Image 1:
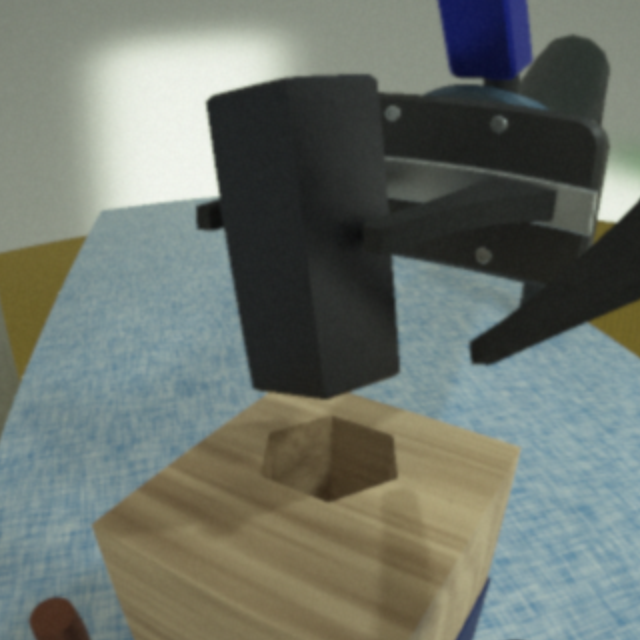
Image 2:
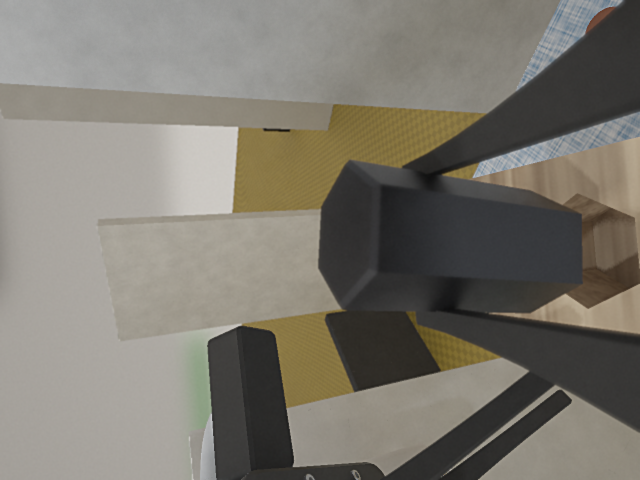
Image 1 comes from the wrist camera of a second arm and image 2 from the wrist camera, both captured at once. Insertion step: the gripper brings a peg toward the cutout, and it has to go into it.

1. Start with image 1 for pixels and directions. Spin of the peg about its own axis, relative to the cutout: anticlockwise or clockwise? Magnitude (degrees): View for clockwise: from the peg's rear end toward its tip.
anticlockwise, 1°
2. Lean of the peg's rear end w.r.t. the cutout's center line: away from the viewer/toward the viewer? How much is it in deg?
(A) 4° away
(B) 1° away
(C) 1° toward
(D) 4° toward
A
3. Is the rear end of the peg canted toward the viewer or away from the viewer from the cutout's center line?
away
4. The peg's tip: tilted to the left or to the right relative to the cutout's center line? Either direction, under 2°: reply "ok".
right
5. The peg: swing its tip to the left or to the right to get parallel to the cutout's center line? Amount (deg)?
left, 7°
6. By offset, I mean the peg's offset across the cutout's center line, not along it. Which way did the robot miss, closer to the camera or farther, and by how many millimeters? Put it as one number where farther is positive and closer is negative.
+1.7 mm
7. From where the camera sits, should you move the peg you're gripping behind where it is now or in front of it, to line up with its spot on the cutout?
In front
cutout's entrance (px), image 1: (330, 454)
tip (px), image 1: (326, 368)
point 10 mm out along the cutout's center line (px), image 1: (330, 418)
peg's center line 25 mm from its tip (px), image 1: (313, 258)
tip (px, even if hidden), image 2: (533, 251)
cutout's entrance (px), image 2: (582, 250)
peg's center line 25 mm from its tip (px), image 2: (464, 244)
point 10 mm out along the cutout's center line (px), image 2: (559, 253)
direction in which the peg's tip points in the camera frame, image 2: [0.93, 0.09, 0.36]
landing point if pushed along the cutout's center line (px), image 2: (585, 245)
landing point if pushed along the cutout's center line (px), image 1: (326, 450)
